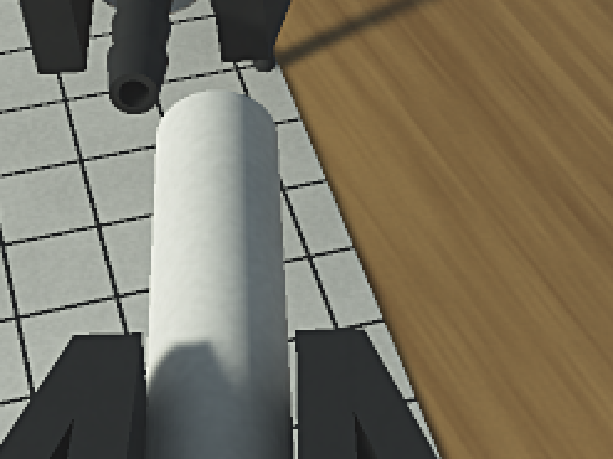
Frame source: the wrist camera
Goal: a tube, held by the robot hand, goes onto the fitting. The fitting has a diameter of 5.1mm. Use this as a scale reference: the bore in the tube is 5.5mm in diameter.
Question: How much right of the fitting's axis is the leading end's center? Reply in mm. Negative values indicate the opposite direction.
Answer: 7
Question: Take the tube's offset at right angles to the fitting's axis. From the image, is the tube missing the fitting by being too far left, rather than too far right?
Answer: No
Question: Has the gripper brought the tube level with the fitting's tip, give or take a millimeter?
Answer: no
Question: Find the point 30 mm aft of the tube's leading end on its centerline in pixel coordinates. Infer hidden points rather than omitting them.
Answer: (218, 439)
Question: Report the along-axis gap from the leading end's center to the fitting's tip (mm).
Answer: 6 mm
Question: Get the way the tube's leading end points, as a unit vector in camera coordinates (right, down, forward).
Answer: [-0.04, -0.54, 0.84]
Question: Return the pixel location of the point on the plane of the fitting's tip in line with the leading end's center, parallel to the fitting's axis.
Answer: (218, 93)
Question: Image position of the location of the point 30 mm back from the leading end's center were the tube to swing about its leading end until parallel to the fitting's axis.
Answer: (207, 423)
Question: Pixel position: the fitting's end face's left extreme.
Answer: (108, 92)
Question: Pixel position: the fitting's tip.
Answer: (133, 94)
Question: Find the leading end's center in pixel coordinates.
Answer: (217, 136)
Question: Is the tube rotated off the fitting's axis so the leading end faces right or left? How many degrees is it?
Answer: left, 2°
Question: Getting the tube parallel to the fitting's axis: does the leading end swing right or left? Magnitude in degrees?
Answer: right, 2°
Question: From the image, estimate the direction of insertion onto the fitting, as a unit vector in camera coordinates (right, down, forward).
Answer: [-0.02, -0.50, 0.87]
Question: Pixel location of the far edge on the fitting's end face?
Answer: (132, 114)
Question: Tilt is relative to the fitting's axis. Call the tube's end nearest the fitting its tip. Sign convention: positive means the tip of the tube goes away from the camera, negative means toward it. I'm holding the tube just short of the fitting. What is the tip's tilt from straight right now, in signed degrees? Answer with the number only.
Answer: -3
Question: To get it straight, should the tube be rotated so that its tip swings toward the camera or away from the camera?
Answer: Away from the camera
